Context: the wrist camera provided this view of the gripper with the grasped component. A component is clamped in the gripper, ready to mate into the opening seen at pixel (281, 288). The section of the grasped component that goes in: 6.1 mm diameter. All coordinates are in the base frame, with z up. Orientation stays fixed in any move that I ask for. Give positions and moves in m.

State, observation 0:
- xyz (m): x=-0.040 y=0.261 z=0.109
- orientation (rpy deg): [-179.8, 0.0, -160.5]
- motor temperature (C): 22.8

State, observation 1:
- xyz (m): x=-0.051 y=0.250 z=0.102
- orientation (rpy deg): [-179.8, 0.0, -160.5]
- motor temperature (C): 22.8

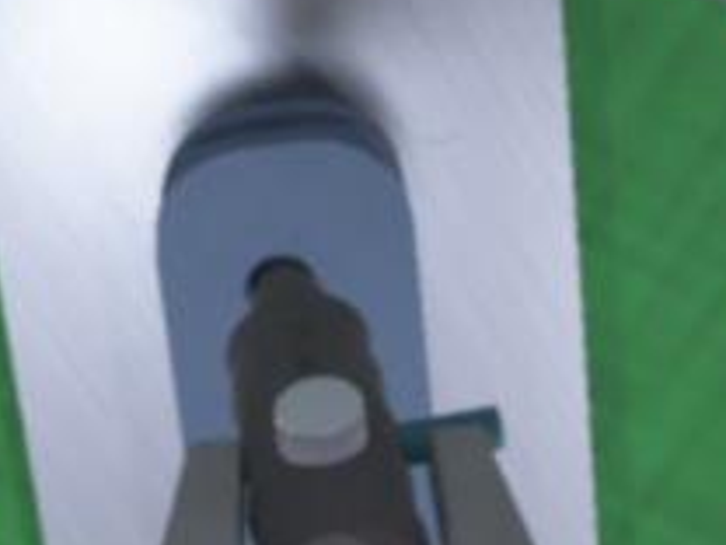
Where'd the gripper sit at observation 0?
x=-0.040 y=0.261 z=0.109

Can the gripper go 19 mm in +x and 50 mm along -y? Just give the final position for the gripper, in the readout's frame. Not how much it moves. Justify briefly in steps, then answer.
Now at x=-0.051 y=0.250 z=0.102
Move by x=0.019 y=-0.050 z=0.000
x: -0.051 + 0.019 = -0.032
y: 0.250 - 0.050 = 0.200
z: 0.102 + 0.000 = 0.102
Answer: x=-0.032 y=0.200 z=0.102

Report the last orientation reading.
[-179.8, 0.0, -160.5]

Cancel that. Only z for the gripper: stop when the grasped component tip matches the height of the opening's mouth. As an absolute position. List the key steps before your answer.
Now at x=-0.051 y=0.250 z=0.102
Move by x=0.000 y=0.000 z=-0.021
x: -0.051 + 0.000 = -0.051
y: 0.250 + 0.000 = 0.250
z: 0.102 - 0.021 = 0.081
Answer: x=-0.051 y=0.250 z=0.081
